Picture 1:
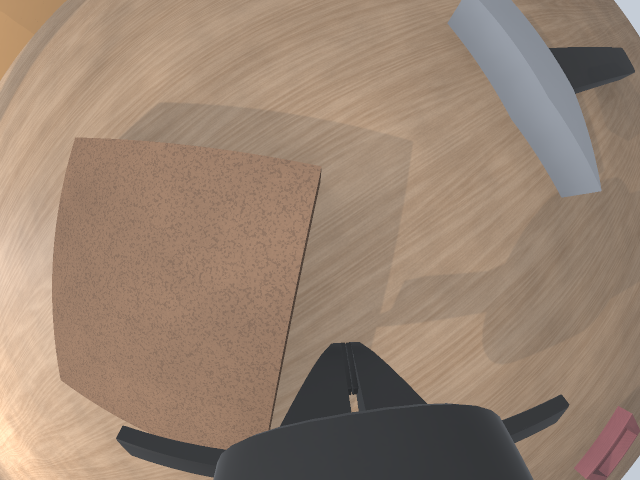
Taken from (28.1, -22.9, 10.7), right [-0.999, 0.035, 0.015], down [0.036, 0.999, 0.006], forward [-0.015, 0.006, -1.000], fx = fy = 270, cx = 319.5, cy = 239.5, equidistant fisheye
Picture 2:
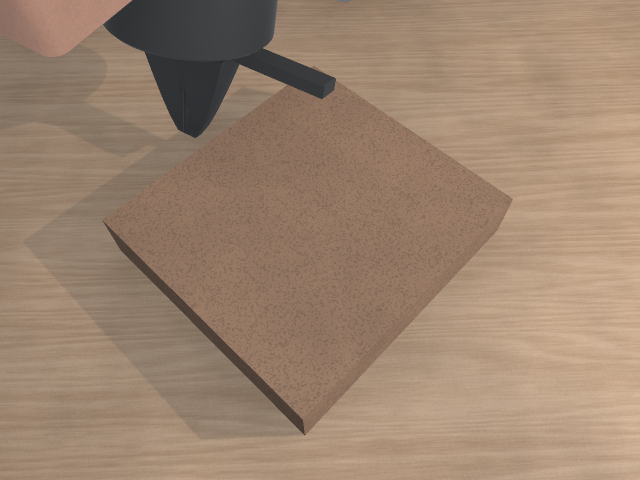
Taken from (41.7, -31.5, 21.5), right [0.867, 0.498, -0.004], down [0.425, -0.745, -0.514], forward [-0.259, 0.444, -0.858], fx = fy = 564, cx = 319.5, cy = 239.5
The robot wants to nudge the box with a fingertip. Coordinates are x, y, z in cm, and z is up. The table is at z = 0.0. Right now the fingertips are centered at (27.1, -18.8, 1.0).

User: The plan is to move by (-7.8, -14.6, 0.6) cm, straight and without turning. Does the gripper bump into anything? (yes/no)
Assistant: yes

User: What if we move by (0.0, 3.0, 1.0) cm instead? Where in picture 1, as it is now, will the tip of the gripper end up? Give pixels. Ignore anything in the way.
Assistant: (348, 422)

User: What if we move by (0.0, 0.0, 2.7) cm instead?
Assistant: (354, 379)

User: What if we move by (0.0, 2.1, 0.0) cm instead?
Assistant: (345, 391)
